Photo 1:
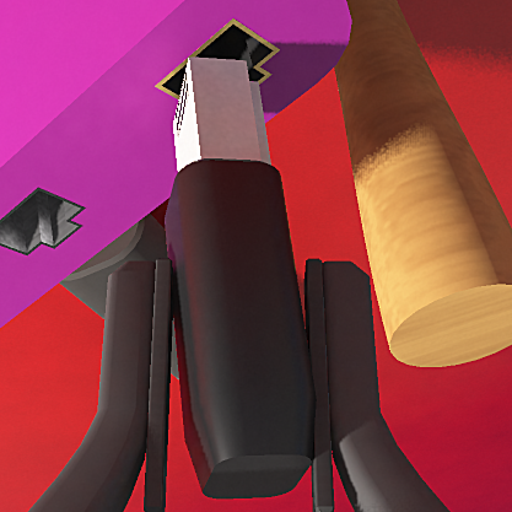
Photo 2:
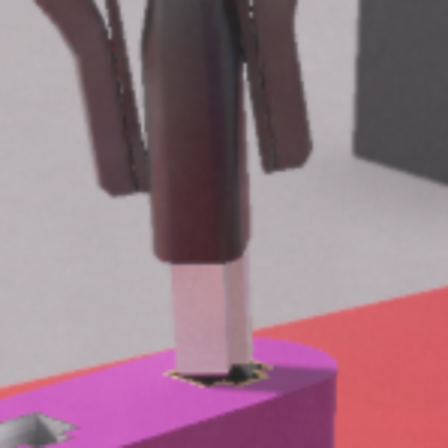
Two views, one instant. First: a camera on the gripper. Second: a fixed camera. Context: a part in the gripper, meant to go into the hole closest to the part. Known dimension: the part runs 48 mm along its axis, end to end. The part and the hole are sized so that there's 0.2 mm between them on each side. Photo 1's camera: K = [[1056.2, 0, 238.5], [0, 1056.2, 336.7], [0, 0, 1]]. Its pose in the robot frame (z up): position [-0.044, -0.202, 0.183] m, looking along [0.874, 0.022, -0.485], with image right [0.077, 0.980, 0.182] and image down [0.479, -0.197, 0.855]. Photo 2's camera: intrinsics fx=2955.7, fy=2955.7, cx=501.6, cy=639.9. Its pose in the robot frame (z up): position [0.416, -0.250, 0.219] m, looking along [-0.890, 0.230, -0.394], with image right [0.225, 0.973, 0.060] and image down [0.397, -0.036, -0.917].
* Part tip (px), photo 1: (208, 91)
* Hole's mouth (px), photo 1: (217, 68)
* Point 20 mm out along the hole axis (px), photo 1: (248, 203)
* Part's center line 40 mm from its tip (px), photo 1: (246, 400)
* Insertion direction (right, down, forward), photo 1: [-0.18, -0.86, 0.48]
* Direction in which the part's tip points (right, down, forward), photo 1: [-0.11, -0.88, 0.47]
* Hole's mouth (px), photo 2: (219, 370)
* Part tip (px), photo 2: (209, 359)
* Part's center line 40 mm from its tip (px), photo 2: (192, 55)
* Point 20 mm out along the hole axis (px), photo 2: (222, 222)
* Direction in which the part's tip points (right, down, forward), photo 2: [0.01, 0.90, 0.43]
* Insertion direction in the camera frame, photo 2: [-0.06, 0.92, 0.39]
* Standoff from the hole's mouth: 2 mm
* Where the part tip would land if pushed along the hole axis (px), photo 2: (208, 374)
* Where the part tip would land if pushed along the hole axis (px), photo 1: (205, 79)
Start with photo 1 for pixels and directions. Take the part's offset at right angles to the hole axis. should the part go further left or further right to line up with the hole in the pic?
further right
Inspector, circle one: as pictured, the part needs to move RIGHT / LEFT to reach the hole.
Right
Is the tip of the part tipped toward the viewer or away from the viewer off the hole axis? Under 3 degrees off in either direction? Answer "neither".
neither
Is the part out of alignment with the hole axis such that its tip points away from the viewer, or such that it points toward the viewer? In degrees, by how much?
Toward, 0.9 degrees
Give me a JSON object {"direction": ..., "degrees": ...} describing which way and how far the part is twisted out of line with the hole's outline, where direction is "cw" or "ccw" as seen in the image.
{"direction": "ccw", "degrees": 34.8}
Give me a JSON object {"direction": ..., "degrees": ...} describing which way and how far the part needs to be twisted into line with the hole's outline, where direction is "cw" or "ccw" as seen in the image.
{"direction": "cw", "degrees": 34.8}
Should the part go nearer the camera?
Yes
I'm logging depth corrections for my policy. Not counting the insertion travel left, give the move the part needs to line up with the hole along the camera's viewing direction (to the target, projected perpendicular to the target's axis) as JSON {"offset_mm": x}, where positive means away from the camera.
{"offset_mm": -1}
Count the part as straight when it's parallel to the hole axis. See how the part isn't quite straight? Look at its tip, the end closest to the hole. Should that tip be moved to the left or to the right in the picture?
Left
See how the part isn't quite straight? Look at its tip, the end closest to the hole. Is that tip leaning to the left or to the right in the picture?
Right
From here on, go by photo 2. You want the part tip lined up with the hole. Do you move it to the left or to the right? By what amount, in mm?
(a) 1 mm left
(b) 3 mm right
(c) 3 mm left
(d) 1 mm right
d
